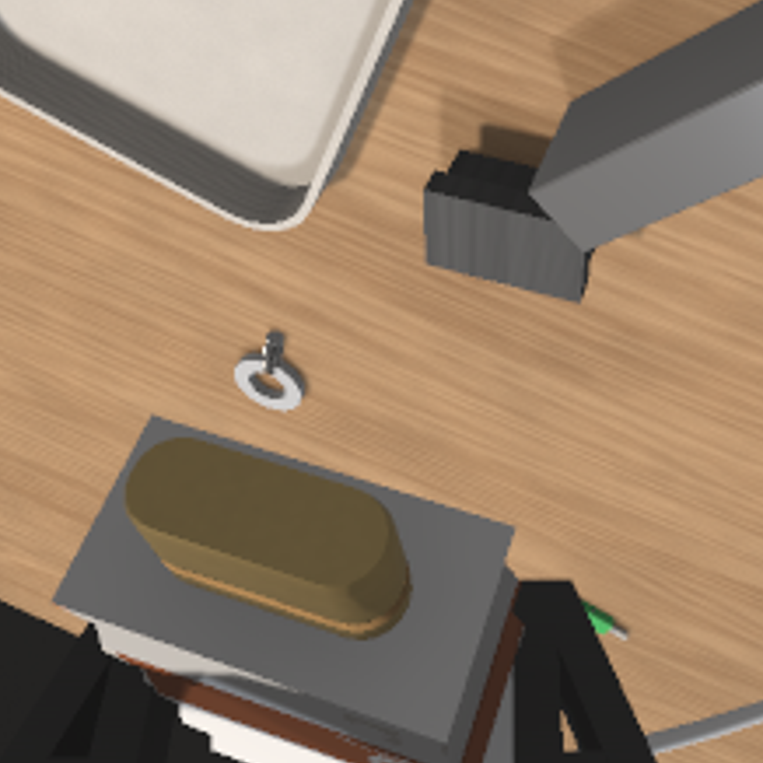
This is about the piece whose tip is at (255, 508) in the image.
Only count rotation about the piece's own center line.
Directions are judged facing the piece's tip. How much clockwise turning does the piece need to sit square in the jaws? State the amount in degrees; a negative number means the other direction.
-19

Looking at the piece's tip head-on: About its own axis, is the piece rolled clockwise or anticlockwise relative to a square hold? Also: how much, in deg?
19° clockwise

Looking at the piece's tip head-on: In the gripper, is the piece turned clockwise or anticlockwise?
clockwise

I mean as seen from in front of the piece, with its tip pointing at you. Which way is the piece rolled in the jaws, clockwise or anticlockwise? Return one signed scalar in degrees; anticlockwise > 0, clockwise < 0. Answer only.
-19
